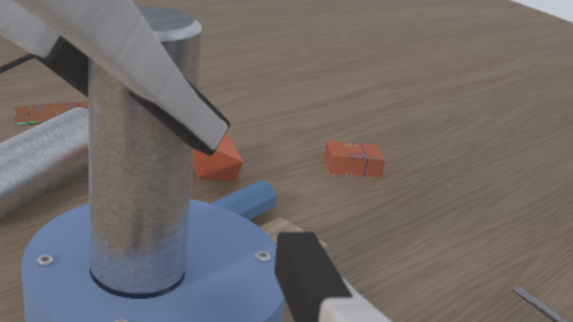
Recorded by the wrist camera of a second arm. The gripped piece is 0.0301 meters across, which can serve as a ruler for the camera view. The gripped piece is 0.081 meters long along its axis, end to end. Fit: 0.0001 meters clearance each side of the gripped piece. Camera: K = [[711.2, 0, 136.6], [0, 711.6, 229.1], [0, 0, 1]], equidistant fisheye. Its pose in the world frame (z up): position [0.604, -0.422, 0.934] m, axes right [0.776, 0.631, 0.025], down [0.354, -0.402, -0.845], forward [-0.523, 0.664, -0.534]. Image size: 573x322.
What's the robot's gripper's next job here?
It's lined up and straight, so guide it straight in.
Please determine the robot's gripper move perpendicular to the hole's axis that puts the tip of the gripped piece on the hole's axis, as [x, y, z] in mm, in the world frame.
[0.0, 0.0, 0.0]
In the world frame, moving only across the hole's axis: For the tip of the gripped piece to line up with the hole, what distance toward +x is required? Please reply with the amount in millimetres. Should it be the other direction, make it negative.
0.0
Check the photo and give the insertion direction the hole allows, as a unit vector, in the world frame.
[0.00, 0.00, -1.00]
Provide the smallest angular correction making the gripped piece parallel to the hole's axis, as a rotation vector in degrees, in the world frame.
[0, 0, 0]
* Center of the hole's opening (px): x=137, y=269
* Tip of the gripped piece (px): x=137, y=269
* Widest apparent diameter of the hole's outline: 96 px
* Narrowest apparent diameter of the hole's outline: 55 px
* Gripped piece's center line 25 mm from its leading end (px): x=139, y=200
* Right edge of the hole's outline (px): x=185, y=271
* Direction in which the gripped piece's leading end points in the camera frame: [-0.02, 0.84, 0.53]
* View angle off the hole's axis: 54 degrees
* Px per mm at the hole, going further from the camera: 1.8
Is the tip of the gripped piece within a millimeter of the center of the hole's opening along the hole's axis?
Yes
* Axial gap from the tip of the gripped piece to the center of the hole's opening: 0.2 mm
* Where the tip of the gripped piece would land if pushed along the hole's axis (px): x=137, y=269
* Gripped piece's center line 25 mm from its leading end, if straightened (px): x=139, y=200
